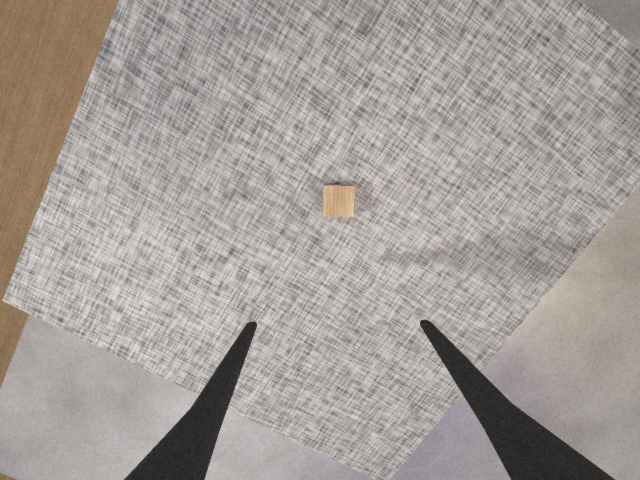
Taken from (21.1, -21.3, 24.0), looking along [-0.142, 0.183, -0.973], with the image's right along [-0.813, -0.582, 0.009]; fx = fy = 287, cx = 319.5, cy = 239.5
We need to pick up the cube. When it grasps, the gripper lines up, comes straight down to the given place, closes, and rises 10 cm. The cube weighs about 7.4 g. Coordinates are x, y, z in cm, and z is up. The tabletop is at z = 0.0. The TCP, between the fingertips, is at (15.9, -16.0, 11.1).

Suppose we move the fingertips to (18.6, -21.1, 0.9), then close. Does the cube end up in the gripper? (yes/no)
yes

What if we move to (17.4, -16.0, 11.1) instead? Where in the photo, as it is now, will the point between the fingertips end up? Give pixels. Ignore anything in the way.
(314, 308)

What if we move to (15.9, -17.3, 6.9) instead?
(346, 273)
